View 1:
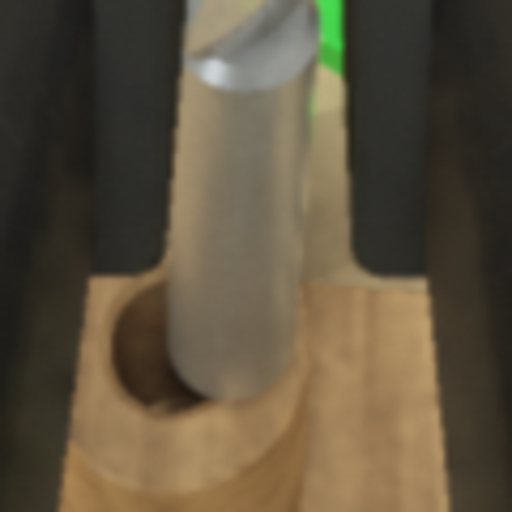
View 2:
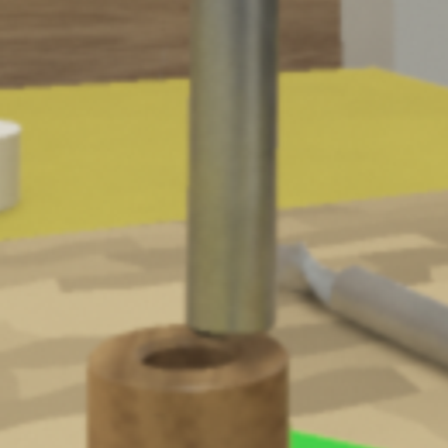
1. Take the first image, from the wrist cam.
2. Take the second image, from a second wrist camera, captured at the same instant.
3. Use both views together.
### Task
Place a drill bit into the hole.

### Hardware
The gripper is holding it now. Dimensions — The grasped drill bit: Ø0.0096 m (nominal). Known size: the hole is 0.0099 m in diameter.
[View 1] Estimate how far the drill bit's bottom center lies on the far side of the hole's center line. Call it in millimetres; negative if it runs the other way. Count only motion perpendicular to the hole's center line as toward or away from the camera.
-1.3
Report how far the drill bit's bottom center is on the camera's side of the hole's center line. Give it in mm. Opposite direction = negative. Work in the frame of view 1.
1.3
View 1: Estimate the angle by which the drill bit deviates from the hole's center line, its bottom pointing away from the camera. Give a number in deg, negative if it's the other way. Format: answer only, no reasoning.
-3
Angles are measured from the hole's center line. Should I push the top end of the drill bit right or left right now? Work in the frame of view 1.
Left
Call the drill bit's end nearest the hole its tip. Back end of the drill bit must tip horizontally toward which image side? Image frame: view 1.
Left
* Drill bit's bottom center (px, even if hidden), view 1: (231, 339)
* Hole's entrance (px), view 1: (174, 339)
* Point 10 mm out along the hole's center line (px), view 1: (171, 279)
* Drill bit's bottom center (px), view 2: (230, 331)
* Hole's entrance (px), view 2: (188, 352)
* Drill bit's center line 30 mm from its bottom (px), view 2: (234, 35)
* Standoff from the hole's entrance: 2.4 mm
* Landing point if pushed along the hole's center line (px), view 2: (230, 355)
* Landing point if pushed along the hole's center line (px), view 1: (231, 353)
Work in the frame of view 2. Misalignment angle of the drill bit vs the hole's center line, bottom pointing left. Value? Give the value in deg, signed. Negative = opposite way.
1
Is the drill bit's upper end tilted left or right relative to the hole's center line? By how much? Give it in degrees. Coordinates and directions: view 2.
Right, 1°
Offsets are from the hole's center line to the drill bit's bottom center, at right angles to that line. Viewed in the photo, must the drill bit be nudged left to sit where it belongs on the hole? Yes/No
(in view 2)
Yes
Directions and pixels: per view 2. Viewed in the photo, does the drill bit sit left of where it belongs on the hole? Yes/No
No
